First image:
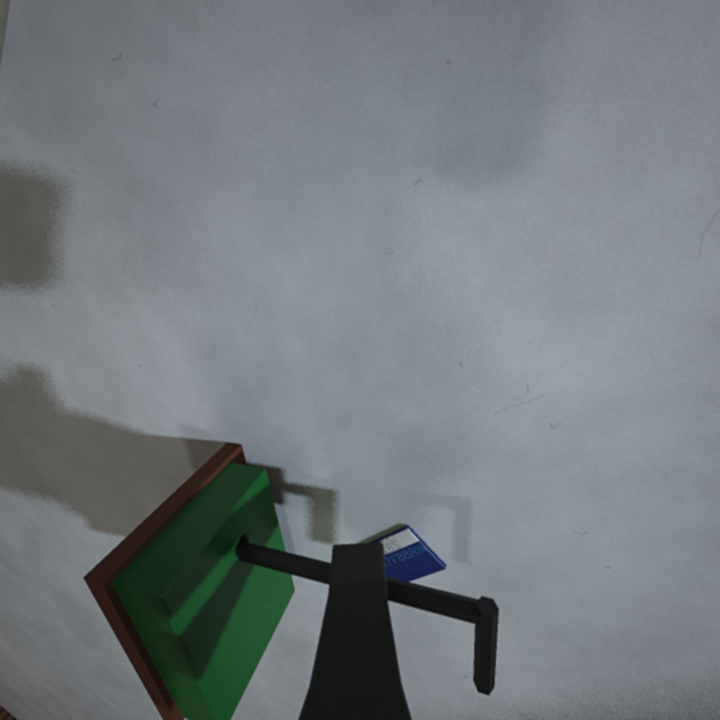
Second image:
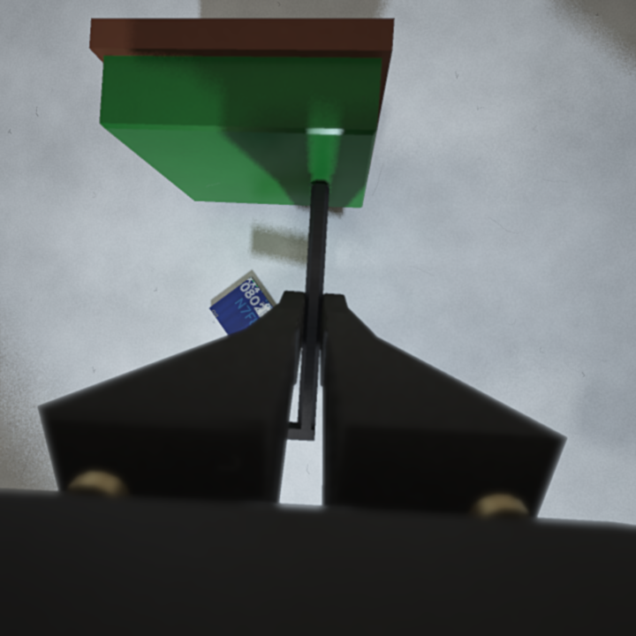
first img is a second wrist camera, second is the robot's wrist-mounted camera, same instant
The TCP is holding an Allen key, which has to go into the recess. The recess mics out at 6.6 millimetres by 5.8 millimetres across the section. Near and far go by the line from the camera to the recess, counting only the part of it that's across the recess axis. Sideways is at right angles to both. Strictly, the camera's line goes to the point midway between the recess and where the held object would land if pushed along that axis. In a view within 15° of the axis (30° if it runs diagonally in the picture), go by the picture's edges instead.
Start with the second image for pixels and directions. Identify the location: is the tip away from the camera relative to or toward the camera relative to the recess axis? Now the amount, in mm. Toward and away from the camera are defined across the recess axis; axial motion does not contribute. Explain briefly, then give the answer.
The second image: tip at (320, 186), recess at (319, 185)
The first image: tip at (241, 550), recess at (243, 543)
Let g be the gap along the axis, d the offset away from the second image's camera, and s the offset to the right in the second image
s ≈ 0.4 mm
In the second image it looks 0.3 mm out along the axis: 0.93 g + 0.38 d = 0.3
In the first image it looks 2.2 mm across the axis (down is positive): -0.77 d - 0.64 s = 2.2
Solving: g = 1.6 mm, d = -3.2 mm
So: 3.2 mm toward
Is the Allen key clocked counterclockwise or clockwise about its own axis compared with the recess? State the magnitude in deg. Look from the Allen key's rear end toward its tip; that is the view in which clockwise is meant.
5° clockwise
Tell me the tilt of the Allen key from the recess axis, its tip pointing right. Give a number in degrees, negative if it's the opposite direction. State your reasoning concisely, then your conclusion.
Tip at (320, 186)
50 mm back along its center line: (311, 332)
If it were straight, that would be at (310, 332)
The difference has a component of 0.9 px right
At about 2.94 px/mm, that's 0.9 / 2.94 = 0.3 mm
Its rear end leans asin(0.3 / 50) = 0° that way
So: 0
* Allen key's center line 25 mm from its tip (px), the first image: (303, 566)
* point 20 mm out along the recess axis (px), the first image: (291, 555)
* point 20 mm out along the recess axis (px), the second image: (315, 242)
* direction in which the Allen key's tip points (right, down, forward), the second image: [0.06, -1.00, 0.01]
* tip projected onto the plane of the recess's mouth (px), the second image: (320, 181)
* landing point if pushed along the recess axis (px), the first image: (237, 549)
